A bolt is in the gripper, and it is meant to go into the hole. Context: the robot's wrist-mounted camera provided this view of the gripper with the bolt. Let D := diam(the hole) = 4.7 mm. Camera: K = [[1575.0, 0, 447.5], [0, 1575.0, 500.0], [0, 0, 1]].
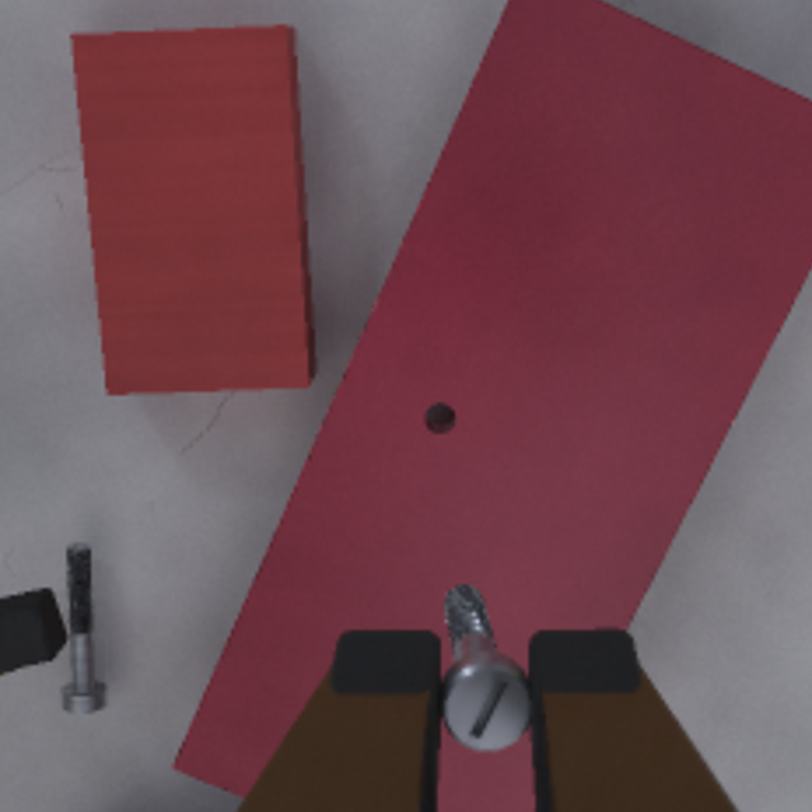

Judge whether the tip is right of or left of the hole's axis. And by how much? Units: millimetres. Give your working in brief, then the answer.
Tip at [463, 603], hole at [440, 418]
Gap along the axis ≈ 85.0 mm
Pushed straight in, it lands at [463, 416]
Its miss has a component of 23.1 px right
Scale that way ≈ 6.69 px/mm
Offset = 23.1 / 6.69 = 3.5 mm
Answer: Right, 3.5 mm
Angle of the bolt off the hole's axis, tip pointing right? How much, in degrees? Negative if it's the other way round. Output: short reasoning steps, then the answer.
Tip at [463, 603]
20 mm back along its center line: [480, 674]
If it were straight, that would be at [463, 679]
The difference has a component of 16.3 px right
At about 11.75 px/mm, that's 16.3 / 11.75 = 1.4 mm
Its tail end leans asin(1.4 / 20) = 4° that way, so its tip points left
Answer: -4
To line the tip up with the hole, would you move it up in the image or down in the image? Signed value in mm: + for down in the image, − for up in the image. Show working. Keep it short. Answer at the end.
Tip at [463, 603], hole at [440, 418]
Gap along the axis ≈ 85.0 mm
Pushed straight in, it lands at [463, 416]
Its miss has a component of 2.0 px up in the image
Scale that way ≈ 6.55 px/mm
Offset = 2.0 / 6.55 = 0.3 mm
Answer: +0.3
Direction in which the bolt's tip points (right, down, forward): [-0.06, -0.24, 0.97]
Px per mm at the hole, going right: 6.7
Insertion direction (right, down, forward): [0.01, -0.26, 0.96]
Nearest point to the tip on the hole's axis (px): [428, 605]
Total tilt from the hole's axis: 4 degrees
